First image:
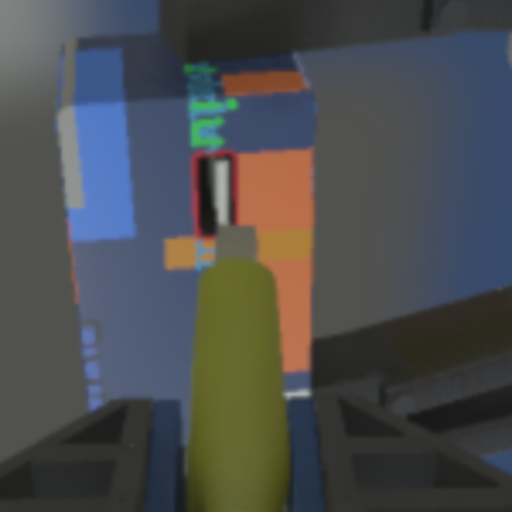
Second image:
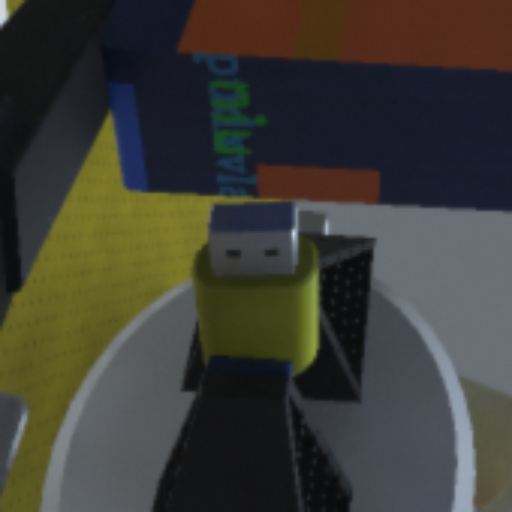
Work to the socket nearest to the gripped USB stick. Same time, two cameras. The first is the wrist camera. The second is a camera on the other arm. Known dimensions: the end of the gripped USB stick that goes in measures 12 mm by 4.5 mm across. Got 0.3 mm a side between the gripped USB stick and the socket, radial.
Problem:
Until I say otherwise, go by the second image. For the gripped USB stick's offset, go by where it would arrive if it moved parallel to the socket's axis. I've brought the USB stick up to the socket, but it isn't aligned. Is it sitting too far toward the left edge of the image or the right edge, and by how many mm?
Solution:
The left edge, 2 mm
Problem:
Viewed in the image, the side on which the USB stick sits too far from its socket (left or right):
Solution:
Left
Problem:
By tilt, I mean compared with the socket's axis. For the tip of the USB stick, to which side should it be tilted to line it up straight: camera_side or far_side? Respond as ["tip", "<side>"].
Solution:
["tip", "far_side"]
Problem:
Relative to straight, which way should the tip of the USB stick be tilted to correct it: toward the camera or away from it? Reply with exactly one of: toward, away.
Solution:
away
